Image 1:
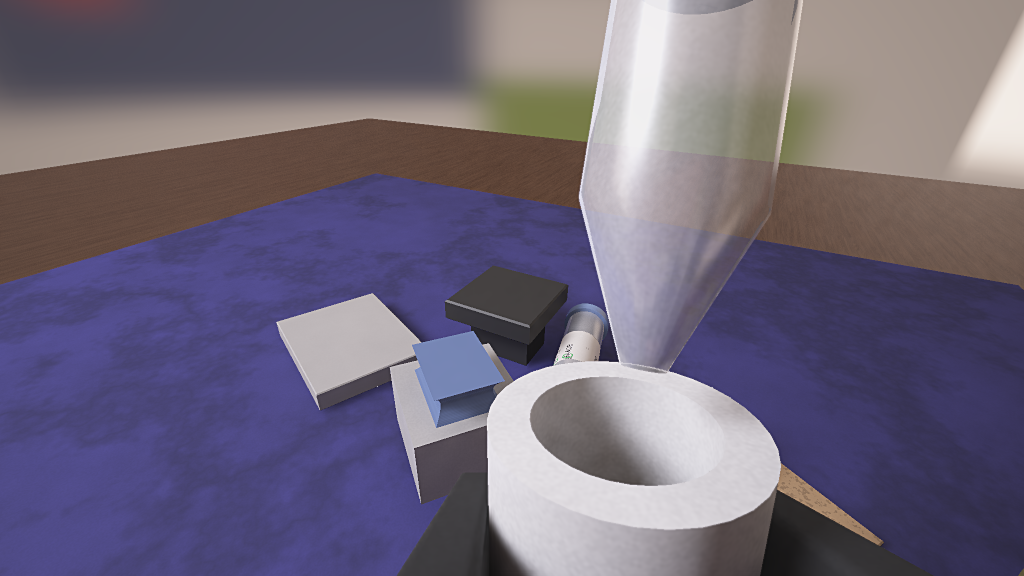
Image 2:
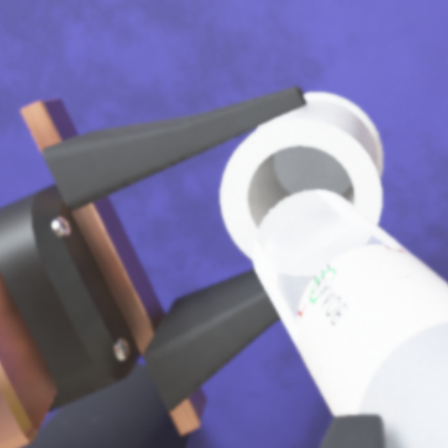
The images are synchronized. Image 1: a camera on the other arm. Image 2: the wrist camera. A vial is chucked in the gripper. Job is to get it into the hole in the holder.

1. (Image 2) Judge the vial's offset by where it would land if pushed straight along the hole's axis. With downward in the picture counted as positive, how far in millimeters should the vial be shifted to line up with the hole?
-2.4 mm

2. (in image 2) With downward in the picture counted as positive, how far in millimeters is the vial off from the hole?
+2.4 mm

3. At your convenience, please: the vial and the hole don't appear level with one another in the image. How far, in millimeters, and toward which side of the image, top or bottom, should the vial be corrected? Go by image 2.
Toward the top, 2.4 mm

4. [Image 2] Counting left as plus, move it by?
-2.3 mm

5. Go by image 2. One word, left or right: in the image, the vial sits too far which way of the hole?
left

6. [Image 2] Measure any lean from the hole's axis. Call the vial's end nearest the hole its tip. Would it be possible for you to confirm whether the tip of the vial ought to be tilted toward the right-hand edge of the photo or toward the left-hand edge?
It ought to be tilted toward the right-hand edge.

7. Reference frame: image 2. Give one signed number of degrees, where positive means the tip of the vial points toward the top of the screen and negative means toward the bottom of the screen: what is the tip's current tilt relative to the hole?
2.0
